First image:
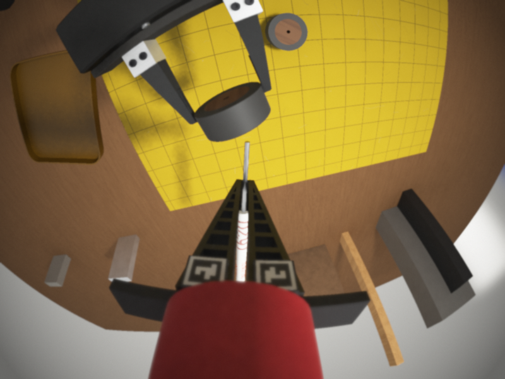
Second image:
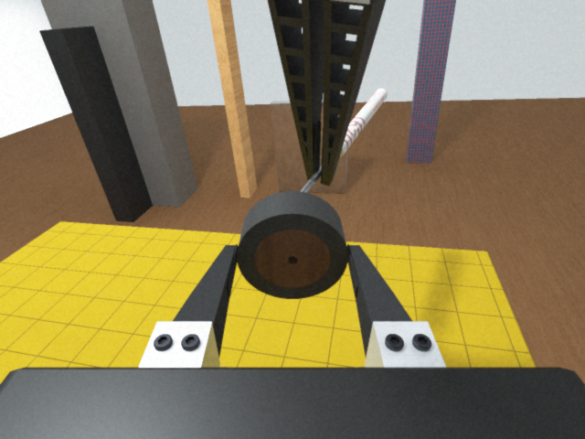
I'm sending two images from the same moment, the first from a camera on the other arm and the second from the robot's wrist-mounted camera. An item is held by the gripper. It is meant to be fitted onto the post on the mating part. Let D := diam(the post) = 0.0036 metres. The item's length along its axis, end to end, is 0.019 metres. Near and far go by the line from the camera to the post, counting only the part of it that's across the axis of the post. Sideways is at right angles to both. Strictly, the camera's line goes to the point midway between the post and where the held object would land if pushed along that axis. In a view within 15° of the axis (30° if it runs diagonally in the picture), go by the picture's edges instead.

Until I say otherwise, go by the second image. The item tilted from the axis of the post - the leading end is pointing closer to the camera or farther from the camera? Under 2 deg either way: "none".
Farther
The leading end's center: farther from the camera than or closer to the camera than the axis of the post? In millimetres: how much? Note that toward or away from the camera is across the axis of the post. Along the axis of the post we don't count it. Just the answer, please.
Farther, 0.9 mm
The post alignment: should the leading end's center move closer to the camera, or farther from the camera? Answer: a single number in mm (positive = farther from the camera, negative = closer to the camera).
-0.9
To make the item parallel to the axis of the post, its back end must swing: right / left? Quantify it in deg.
Left, 20 deg
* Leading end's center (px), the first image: (238, 121)
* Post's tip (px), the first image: (247, 141)
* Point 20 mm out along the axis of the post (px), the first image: (249, 114)
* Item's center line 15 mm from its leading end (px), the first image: (229, 103)
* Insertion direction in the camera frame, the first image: [-0.06, 0.83, 0.56]
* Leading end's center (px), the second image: (292, 234)
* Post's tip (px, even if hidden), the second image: (291, 207)
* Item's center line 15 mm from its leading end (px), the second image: (292, 253)
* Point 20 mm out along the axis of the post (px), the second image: (272, 231)
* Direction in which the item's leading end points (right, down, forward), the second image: [0.00, -0.56, 0.83]
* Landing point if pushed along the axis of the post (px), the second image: (303, 218)
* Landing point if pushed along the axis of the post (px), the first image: (237, 139)
